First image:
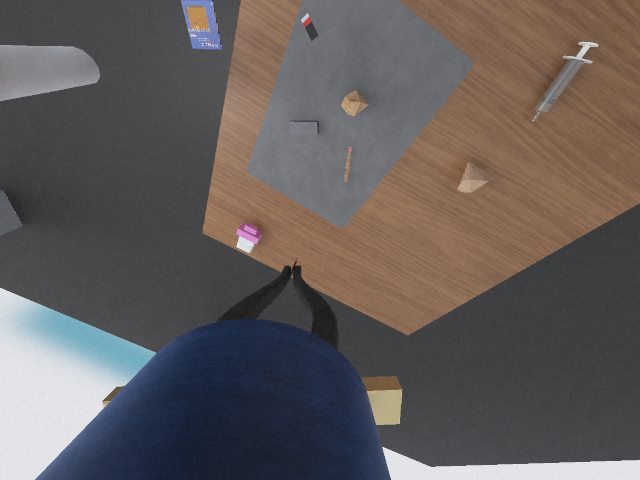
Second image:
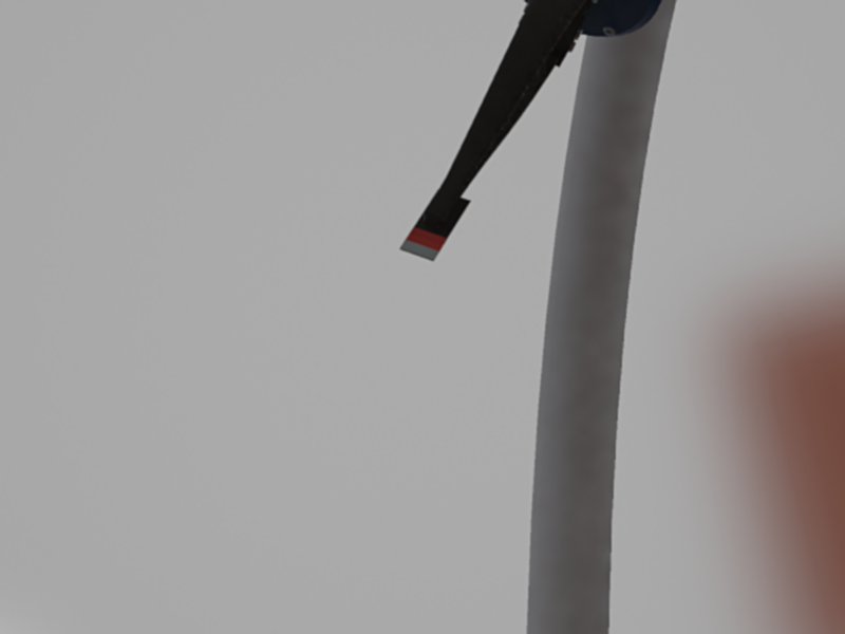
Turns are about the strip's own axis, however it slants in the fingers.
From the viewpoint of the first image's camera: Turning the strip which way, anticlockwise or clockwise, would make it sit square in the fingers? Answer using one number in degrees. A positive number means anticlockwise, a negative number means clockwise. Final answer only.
18
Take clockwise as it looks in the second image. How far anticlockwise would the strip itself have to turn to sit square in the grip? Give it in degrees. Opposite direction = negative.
-18
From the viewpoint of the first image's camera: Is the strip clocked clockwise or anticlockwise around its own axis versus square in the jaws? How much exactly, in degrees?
clockwise, 18°
